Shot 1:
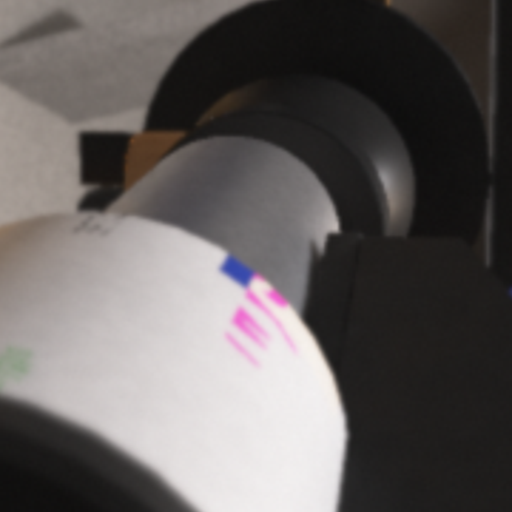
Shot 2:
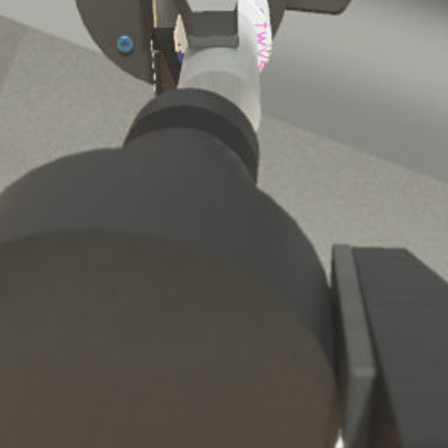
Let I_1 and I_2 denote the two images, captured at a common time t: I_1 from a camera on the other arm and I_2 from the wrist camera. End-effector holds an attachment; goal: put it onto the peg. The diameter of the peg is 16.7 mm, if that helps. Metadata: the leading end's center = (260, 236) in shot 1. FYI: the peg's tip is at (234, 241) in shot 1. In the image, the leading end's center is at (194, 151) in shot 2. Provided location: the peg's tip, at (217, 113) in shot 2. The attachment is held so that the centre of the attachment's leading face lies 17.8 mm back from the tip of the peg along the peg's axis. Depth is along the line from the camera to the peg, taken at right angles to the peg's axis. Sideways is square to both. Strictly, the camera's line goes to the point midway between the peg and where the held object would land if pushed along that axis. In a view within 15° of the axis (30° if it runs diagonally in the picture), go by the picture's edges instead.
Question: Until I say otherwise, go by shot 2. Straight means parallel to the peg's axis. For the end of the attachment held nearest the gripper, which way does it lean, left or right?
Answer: left
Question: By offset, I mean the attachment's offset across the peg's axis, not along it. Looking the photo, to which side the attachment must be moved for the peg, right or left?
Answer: Right
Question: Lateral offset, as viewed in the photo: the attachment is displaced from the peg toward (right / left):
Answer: Left
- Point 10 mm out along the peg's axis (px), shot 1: (250, 216)
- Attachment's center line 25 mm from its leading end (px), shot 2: (175, 219)
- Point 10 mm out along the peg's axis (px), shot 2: (215, 133)
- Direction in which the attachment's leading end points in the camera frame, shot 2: [0.01, -0.55, 0.83]
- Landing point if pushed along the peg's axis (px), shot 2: (199, 113)
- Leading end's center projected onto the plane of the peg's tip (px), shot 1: (233, 284)
